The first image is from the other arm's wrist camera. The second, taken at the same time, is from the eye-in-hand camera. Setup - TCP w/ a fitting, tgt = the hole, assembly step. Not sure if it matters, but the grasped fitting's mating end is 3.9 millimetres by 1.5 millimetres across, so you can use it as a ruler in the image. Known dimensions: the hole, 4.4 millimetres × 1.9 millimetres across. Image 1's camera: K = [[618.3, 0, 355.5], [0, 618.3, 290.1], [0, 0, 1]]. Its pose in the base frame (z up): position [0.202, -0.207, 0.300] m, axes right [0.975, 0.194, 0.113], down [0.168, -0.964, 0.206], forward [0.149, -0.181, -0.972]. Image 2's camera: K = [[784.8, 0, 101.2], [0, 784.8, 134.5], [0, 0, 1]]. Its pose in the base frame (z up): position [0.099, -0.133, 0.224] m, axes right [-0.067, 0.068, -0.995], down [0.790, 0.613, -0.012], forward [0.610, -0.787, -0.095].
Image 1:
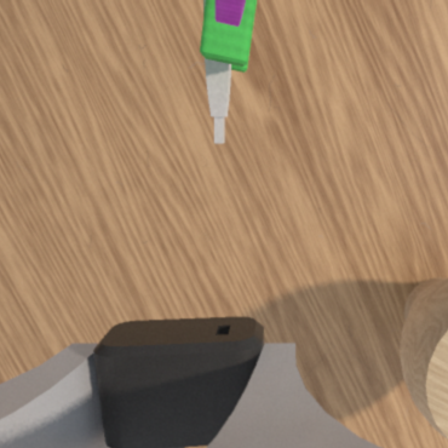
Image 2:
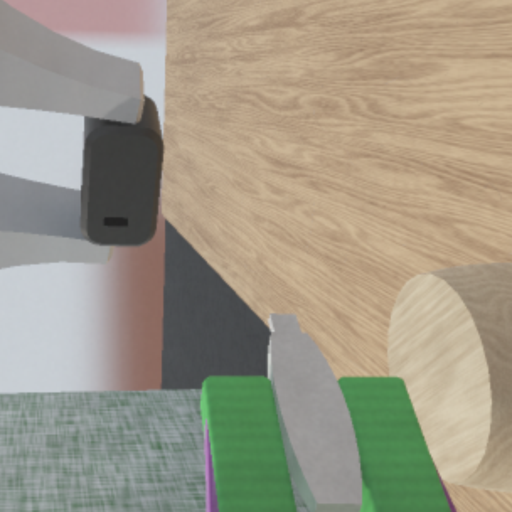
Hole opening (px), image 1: [223, 329]
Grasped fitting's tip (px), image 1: [219, 142]
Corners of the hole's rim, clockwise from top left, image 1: [218, 325], [230, 325], [228, 334], [215, 335]
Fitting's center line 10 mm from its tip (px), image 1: [218, 83]
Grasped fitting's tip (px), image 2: [281, 317]
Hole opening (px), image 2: [115, 221]
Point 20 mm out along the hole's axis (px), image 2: [119, 290]
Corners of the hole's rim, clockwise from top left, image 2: [104, 216], [128, 217], [127, 226], [103, 225]
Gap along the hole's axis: 27 mm
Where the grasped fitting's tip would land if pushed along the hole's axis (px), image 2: [249, 221]
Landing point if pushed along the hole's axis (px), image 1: [228, 287]

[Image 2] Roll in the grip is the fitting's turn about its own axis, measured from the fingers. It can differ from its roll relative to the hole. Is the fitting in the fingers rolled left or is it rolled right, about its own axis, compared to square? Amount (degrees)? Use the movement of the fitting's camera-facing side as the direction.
Right, 2°

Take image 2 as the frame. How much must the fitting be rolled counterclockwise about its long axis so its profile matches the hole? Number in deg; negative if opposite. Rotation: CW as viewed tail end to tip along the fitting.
-1

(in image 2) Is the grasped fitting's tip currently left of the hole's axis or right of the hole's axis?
Right

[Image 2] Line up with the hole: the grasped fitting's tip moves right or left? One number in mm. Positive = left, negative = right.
24

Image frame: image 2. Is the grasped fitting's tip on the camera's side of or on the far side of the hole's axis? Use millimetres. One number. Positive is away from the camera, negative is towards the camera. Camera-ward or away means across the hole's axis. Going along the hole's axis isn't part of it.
5

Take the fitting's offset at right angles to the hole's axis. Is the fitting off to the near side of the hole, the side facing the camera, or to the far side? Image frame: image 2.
far

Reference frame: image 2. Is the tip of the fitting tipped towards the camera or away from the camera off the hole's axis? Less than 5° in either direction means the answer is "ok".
ok

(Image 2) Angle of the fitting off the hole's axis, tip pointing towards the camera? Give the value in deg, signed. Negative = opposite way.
3

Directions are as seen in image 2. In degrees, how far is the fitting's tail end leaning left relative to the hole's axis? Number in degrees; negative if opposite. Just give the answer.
1

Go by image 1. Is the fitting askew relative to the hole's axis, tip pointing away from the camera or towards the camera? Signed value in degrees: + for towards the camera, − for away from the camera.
-1

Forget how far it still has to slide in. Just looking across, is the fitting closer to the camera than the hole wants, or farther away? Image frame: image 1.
farther away

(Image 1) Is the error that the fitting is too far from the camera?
Yes
